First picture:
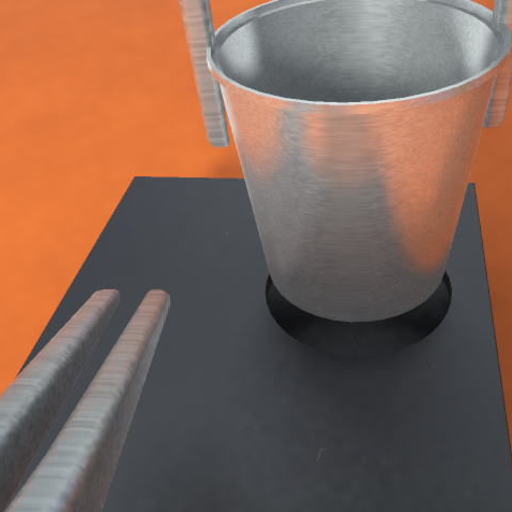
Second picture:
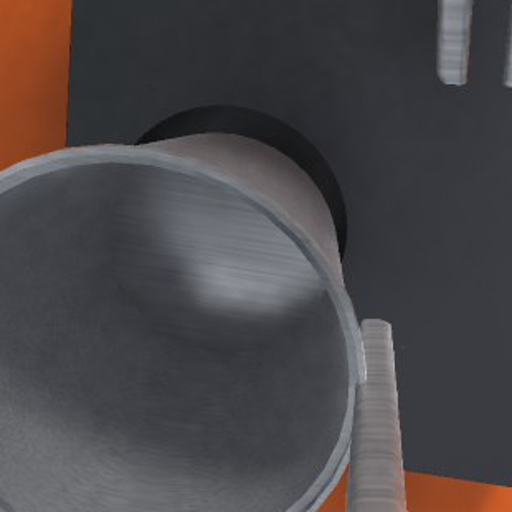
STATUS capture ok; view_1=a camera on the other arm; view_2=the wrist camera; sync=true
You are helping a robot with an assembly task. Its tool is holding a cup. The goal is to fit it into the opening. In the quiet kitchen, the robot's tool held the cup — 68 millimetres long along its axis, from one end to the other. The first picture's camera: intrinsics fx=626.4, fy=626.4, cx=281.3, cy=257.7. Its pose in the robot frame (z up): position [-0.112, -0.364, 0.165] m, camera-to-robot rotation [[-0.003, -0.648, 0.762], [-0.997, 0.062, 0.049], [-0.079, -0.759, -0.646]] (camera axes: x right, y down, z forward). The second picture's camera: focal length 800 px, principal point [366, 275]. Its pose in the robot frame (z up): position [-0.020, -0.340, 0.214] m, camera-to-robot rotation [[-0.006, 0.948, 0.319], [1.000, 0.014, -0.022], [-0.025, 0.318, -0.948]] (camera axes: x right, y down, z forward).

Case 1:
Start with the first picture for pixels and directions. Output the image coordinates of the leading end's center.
[355, 258]
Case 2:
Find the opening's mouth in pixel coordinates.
[356, 285]
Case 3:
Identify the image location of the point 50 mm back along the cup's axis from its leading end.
[354, 106]
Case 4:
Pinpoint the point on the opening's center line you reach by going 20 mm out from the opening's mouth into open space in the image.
[356, 234]
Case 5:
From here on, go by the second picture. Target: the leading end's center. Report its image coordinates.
[222, 248]
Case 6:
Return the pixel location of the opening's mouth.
[227, 226]
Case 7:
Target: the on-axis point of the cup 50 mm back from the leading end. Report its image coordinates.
[163, 333]
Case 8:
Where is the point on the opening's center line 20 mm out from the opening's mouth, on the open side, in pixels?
[210, 251]
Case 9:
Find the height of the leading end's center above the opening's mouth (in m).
0.008 m
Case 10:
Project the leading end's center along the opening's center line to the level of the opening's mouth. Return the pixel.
[229, 238]
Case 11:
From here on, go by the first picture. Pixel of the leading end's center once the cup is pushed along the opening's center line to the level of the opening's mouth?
[355, 279]
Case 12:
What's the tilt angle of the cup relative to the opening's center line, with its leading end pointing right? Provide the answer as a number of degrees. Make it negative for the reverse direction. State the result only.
0
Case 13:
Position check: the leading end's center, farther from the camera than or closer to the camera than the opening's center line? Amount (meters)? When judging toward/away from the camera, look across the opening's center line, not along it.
farther, 0.003 m
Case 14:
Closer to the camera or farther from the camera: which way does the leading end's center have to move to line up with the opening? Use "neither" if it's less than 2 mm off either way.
closer
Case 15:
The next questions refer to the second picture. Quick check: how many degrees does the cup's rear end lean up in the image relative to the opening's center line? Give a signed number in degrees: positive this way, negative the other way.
0
